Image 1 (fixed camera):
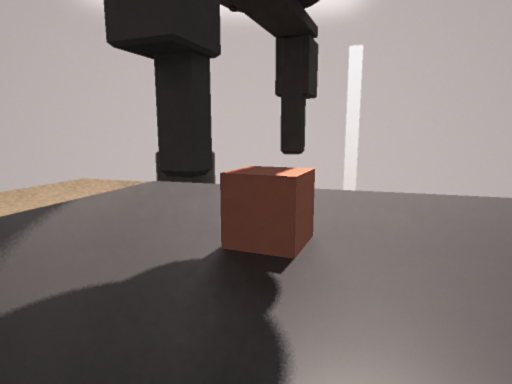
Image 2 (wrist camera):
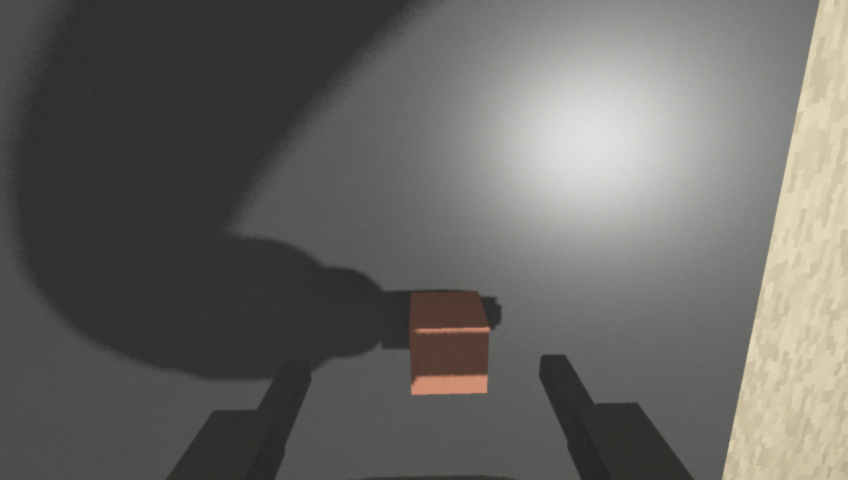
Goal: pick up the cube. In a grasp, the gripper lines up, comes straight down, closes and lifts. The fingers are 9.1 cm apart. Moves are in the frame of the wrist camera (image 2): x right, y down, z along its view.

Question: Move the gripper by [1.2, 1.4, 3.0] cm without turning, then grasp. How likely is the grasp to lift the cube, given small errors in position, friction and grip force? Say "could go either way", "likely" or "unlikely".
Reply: could go either way
